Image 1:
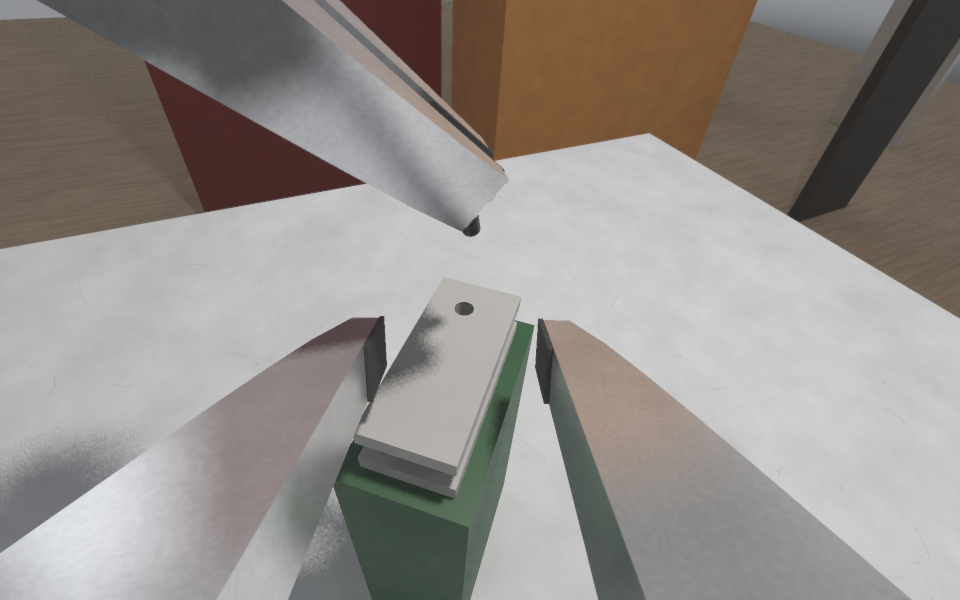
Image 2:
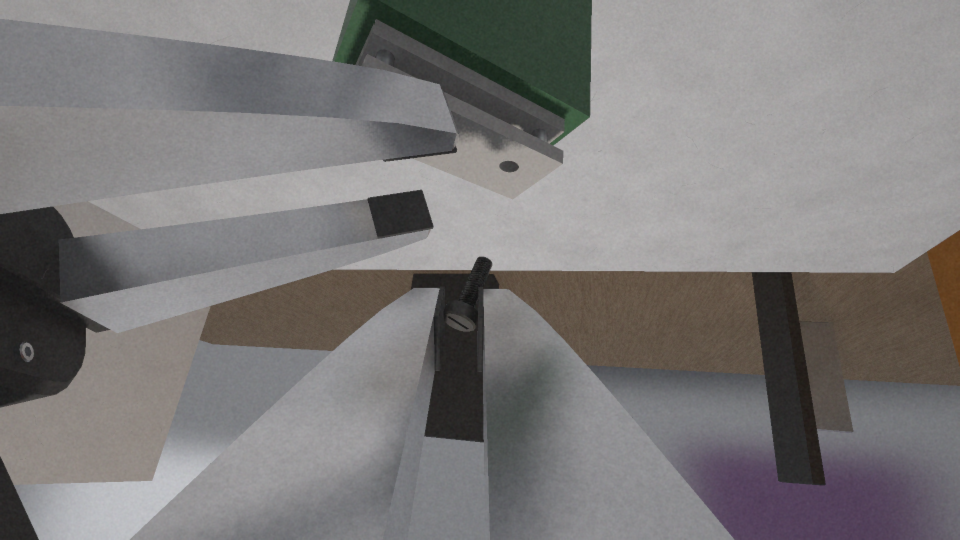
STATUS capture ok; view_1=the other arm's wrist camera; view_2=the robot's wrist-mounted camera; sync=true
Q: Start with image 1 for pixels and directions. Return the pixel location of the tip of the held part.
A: [471, 229]
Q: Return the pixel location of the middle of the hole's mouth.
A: [464, 308]
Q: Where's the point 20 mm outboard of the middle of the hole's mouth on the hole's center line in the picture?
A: [466, 258]
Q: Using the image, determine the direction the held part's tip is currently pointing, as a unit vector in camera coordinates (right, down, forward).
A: [0.08, 0.51, 0.86]
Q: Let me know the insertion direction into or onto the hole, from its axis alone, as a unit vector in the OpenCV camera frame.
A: [-0.05, 0.73, 0.68]
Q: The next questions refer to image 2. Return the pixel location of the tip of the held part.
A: [484, 261]
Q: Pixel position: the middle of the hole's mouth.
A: [509, 166]
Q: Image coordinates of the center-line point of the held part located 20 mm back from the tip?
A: [459, 319]
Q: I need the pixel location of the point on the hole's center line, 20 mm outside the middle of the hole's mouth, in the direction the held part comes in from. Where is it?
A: [503, 223]
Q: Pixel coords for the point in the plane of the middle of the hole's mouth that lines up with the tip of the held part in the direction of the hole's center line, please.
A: [495, 165]
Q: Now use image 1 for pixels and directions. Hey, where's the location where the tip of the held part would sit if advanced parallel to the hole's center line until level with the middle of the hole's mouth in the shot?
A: [466, 318]
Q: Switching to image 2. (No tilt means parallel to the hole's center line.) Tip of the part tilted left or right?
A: Right
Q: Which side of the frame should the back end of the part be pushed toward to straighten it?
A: Right
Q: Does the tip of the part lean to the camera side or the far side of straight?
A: It leans to the far side, by 12°.
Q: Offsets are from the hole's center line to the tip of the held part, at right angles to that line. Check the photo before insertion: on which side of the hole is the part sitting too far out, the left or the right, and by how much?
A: The left, 4.4 mm
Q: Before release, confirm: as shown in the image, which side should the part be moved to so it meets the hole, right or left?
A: Right
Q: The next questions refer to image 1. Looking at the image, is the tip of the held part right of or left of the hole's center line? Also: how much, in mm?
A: Right, 0.9 mm
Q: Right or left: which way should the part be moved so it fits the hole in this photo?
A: left
